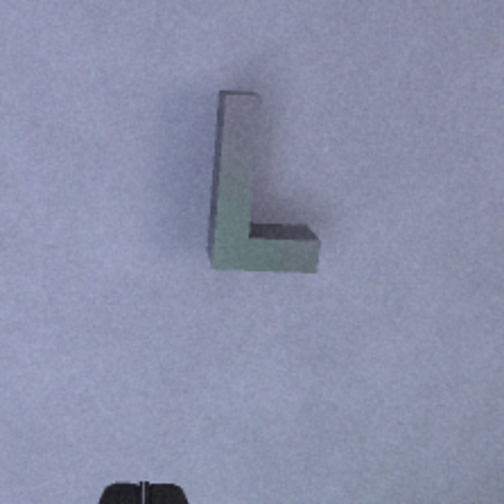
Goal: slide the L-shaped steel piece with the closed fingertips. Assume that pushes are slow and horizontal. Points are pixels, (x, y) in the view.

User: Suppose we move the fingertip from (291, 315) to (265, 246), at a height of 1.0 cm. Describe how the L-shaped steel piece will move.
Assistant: It slides along with almost no turn.
